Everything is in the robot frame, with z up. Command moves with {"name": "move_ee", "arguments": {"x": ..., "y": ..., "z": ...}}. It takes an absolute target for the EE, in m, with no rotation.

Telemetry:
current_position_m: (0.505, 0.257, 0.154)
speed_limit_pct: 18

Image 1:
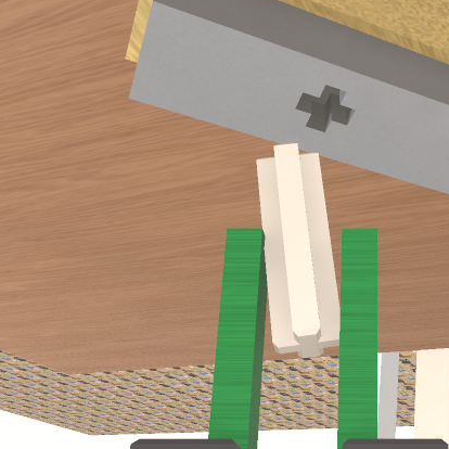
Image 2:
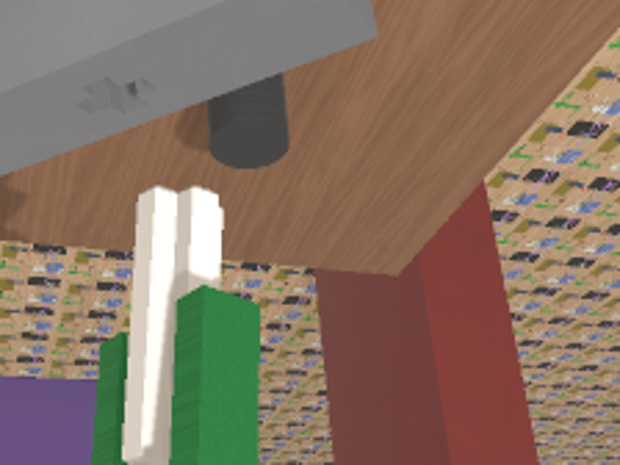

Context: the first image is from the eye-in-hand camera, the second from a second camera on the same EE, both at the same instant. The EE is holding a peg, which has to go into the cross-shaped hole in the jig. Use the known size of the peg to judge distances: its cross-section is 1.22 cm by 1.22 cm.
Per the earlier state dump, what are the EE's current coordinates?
(0.505, 0.257, 0.154)
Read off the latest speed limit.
18%
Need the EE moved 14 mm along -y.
{"name": "move_ee", "arguments": {"x": 0.505, "y": 0.243, "z": 0.154}}
